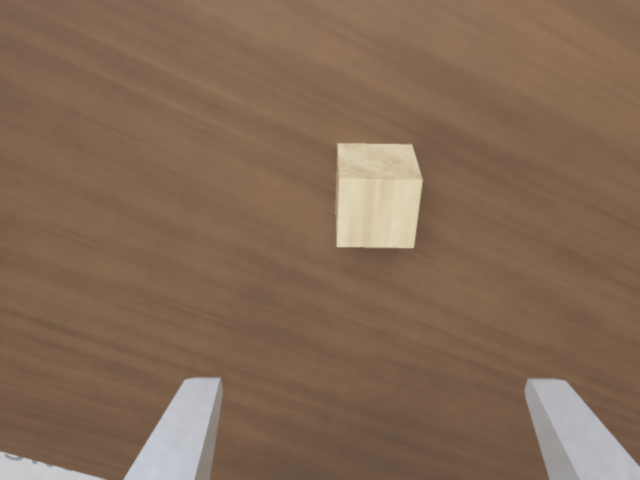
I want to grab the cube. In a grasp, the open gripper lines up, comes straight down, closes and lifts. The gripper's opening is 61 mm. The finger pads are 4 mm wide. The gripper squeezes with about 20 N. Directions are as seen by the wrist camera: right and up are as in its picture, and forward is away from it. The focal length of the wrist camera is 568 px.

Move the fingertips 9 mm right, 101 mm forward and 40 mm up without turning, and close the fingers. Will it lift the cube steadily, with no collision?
Yes

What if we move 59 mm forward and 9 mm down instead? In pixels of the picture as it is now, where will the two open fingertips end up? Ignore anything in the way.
(255, 363) and (455, 364)

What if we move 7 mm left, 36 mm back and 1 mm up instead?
(123, 442) and (568, 444)

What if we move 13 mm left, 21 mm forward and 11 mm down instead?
(183, 408) and (440, 409)

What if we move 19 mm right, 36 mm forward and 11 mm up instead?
(317, 308) and (548, 309)
